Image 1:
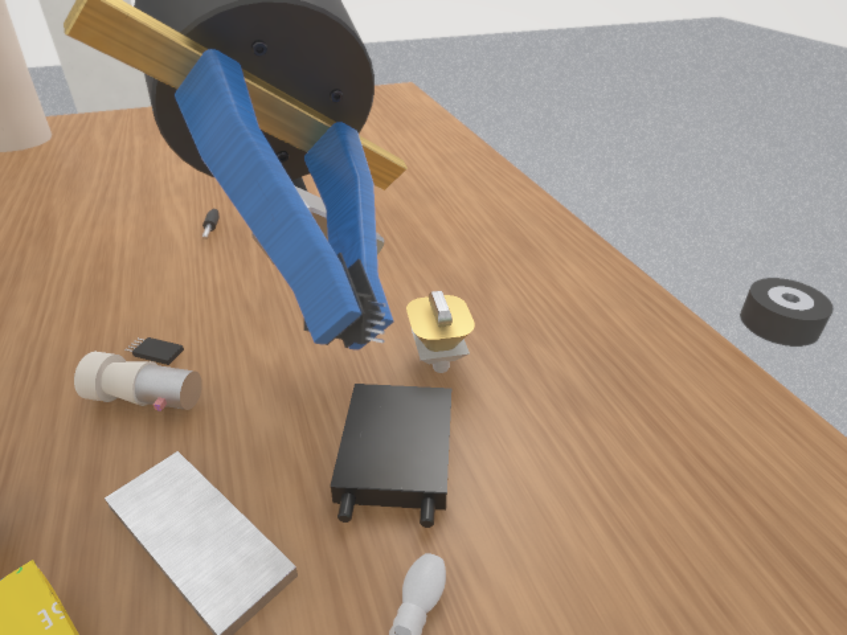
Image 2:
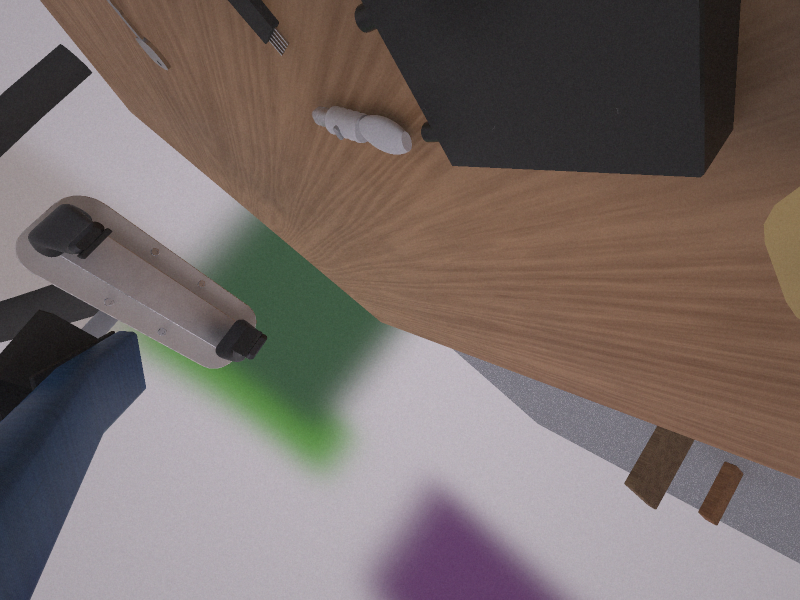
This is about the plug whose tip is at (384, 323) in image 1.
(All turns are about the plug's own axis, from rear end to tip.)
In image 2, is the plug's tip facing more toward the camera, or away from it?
Away
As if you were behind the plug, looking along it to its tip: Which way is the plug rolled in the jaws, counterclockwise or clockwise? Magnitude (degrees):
16 deg clockwise
